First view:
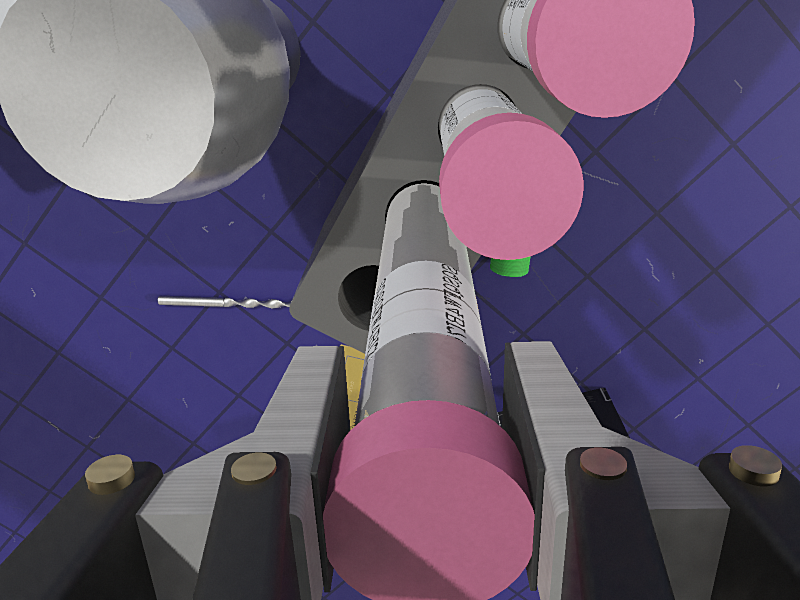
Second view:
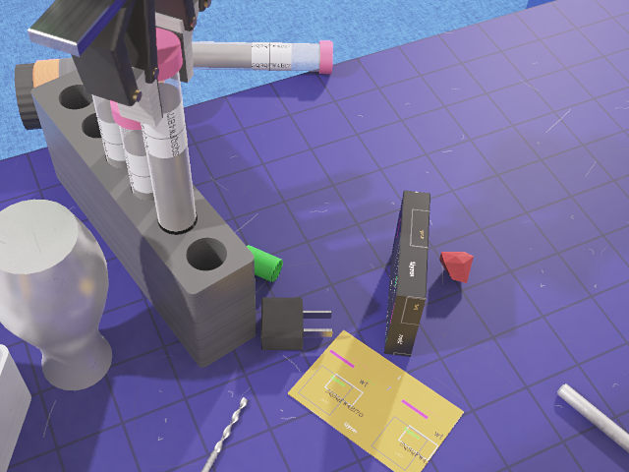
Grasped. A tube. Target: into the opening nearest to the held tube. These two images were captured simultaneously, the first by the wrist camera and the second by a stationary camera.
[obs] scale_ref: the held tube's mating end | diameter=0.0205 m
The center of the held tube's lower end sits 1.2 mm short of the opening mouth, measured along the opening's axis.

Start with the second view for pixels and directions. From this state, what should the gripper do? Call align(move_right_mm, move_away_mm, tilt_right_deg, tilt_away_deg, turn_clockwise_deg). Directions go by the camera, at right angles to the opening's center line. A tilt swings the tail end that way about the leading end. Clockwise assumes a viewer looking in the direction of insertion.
align(0.1, -0.1, 0, 0, 0)
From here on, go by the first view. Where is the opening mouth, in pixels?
[423, 217]
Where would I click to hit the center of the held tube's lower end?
[423, 218]
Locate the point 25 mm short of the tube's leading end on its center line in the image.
[424, 249]
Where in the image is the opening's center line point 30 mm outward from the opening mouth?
[424, 255]
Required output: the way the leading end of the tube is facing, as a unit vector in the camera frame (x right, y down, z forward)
[0.03, -0.41, 0.91]
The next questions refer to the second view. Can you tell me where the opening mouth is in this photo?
[177, 218]
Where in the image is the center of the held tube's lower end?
[177, 217]
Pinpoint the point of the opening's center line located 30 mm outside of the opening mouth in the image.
[172, 183]
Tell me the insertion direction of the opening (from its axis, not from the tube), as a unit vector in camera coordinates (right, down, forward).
[-0.04, 0.60, 0.80]
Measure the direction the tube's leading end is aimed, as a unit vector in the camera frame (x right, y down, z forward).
[-0.04, 0.60, 0.80]
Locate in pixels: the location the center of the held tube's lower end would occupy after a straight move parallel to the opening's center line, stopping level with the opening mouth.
[177, 218]
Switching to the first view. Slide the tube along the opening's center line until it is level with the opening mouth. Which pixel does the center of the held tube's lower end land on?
[423, 217]
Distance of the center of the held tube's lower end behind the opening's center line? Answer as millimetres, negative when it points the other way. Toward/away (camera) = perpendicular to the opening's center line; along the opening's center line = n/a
0
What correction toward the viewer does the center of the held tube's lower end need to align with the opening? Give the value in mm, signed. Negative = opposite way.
0
